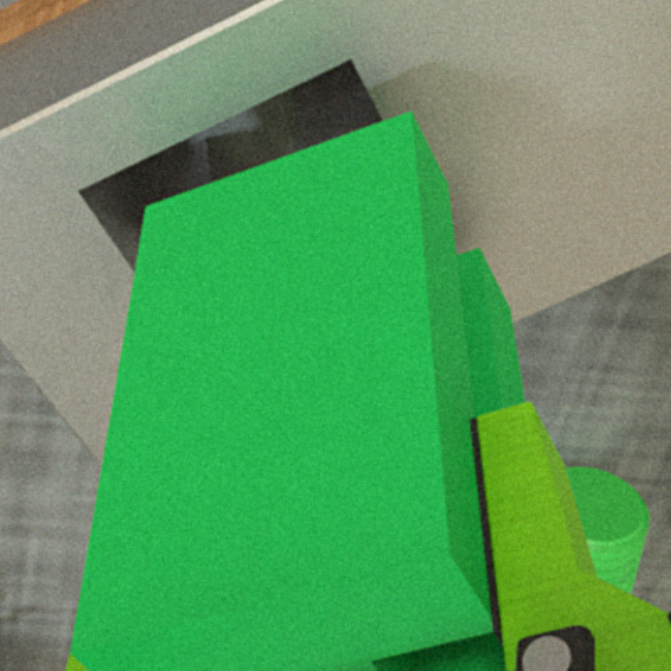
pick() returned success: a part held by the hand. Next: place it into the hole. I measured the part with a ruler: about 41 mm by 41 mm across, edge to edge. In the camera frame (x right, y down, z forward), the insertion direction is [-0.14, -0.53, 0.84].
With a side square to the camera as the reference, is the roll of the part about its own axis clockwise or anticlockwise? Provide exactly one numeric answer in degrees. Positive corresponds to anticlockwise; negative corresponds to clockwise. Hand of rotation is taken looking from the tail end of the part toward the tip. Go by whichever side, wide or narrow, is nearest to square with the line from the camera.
24
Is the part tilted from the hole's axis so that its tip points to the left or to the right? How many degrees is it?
Right, 9°
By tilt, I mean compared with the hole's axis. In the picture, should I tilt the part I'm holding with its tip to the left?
Yes
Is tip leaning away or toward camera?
toward
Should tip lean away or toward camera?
away
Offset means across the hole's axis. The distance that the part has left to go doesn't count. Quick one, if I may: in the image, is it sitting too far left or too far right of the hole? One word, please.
right
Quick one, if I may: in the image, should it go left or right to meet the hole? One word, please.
left
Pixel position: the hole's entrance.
[279, 238]
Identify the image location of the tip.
[334, 259]
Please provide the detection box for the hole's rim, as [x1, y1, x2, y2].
[81, 73, 459, 380]
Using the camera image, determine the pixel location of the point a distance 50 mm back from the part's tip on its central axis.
[336, 544]
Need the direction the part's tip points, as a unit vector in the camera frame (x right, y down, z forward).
[0.00, -0.65, 0.76]
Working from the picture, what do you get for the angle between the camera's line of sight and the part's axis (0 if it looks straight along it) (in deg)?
42°
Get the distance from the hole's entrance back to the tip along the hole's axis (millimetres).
8.1 mm
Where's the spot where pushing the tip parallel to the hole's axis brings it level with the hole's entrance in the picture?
[327, 230]
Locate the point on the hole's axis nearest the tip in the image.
[285, 267]
